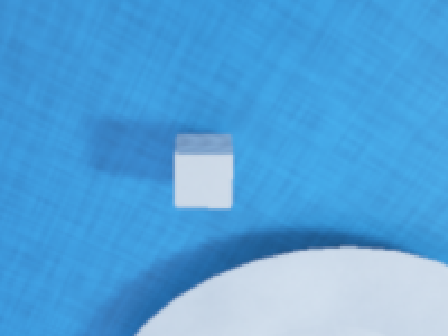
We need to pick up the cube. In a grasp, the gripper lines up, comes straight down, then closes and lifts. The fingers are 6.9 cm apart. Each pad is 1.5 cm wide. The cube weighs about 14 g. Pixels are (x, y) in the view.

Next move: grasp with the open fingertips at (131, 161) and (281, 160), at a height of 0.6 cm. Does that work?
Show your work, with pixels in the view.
Way in: clear.
The fingers overlap it by 1.9 cm from their tips.
Width at the pads: 2.4 cm
Once gripped, the pads press on it head-on.
Weight: about 14 g
Center of mass: (203, 170), 0.2 cm horizontally from the middle of where it's gripped
The pads can hold that.
Answer: Yes
